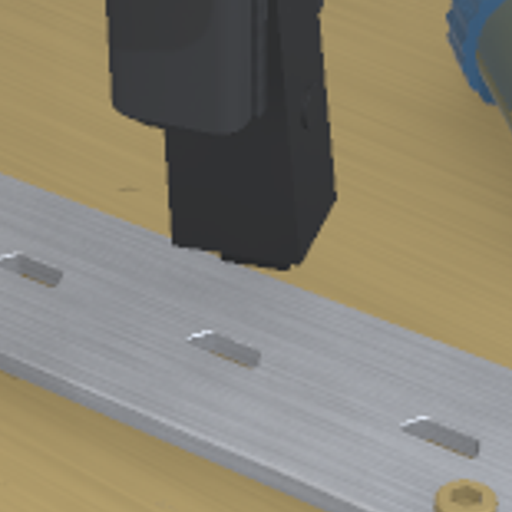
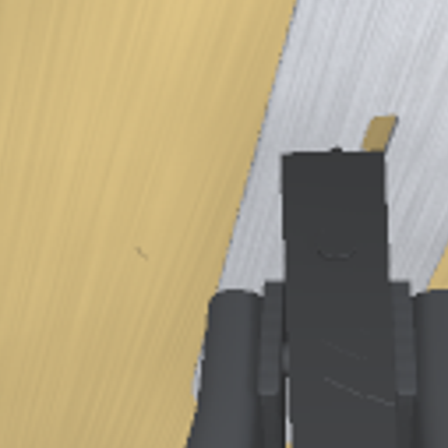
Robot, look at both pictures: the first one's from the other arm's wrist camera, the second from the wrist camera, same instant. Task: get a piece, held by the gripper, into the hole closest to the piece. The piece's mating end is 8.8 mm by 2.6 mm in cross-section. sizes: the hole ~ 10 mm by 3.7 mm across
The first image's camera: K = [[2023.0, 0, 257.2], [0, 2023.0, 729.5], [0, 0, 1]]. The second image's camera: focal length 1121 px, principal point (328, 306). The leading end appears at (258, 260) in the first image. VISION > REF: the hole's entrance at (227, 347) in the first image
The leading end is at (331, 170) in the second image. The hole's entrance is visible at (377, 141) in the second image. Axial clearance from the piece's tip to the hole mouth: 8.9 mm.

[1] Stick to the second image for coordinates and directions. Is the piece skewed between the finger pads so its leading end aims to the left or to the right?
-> Left
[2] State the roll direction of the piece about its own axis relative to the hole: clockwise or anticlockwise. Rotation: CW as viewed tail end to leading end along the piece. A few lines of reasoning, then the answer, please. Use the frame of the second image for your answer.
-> Across its leading end, its midline runs from (321, 170) to (341, 170)
Matched to the hole, that would run from (322, 168) to (341, 172)
So it's rolled about 15° anticlockwise
Answer: Anticlockwise
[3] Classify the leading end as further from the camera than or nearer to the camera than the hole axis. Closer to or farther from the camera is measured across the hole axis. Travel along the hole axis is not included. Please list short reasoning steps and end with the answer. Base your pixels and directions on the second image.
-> The second image: leading end at (331, 170), hole at (377, 141)
The first image: leading end at (258, 260), hole at (227, 347)
Let g be the gap along the axis, d the offset away from the second image's camera, and s the offset to the right in the second image
s ≈ -5.9 mm
In the second image it looks 4.1 mm out along the axis: 0.61 g + 0.79 d + 0.02 s = 4.1
In the first image it looks 3.7 mm across the axis (right is positive): -0.92 d - 0.4 s = 3.7
Solving: g = 8.8 mm, d = -1.5 mm
Answer: Nearer
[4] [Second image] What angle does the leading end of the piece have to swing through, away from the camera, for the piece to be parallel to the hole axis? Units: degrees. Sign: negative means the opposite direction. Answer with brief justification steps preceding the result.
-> If it were straight, the piece would be seen about 39° from end-on
It's seen about 42° from end-on
Its tail end leans 42 - 39 = 3° further from the camera, so its leading end points nearer to the camera
Answer: +3
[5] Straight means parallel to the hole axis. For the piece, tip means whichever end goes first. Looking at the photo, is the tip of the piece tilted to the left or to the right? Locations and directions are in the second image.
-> To the left.
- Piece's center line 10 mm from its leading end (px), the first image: (252, 187)
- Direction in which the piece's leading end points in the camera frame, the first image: [0.07, 0.65, 0.75]
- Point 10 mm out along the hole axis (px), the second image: (374, 187)
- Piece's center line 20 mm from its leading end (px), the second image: (335, 279)
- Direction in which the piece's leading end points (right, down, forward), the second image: [-0.02, -0.75, 0.66]
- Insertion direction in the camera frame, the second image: [0.06, -0.72, 0.70]
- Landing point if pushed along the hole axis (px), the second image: (335, 130)
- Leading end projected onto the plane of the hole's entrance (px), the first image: (257, 324)
